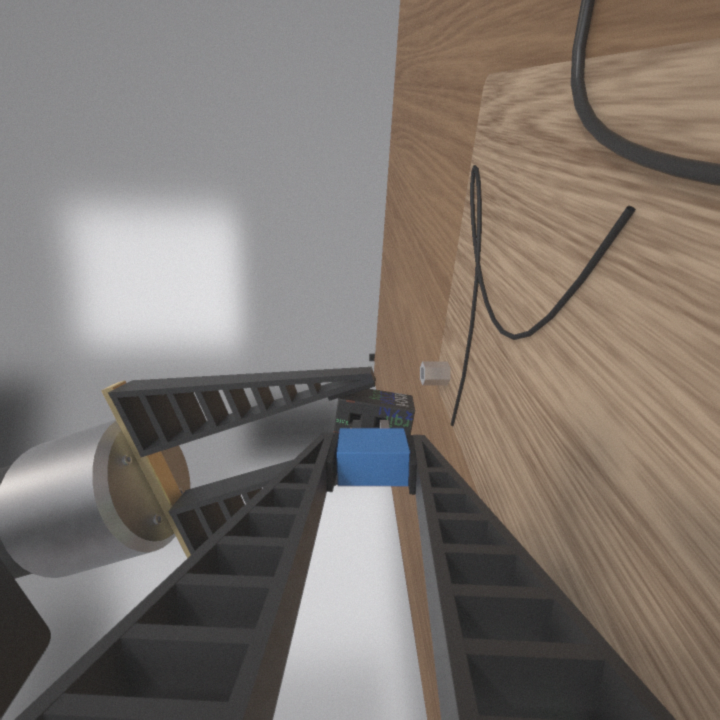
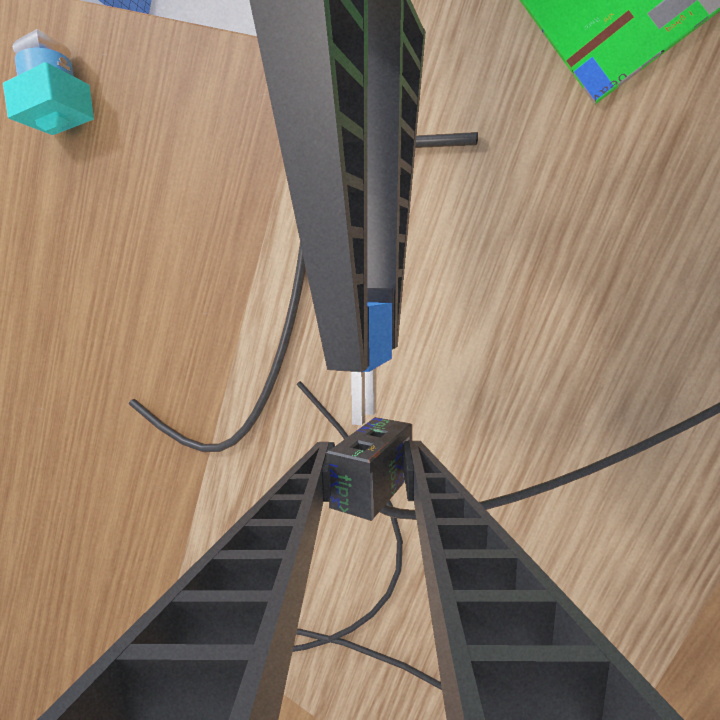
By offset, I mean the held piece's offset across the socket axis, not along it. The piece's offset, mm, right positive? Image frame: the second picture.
-1 mm
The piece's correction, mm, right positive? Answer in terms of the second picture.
1 mm
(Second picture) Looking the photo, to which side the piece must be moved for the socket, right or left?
Right
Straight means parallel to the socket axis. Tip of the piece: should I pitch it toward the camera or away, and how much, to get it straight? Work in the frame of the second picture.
Away, 3°
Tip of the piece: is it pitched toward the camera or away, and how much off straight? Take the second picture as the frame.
Toward, 3°
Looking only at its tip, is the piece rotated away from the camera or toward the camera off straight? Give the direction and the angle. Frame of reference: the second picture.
Toward the camera, 3°
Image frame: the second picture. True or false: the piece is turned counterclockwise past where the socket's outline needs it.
True
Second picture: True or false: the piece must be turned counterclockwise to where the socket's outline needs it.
False
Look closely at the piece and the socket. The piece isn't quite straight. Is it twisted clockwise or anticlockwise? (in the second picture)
anticlockwise
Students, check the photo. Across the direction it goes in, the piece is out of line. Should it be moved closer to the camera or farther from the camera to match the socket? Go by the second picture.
Closer
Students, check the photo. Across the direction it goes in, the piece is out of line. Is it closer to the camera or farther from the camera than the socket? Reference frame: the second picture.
Farther
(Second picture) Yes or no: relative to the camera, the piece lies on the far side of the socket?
Yes
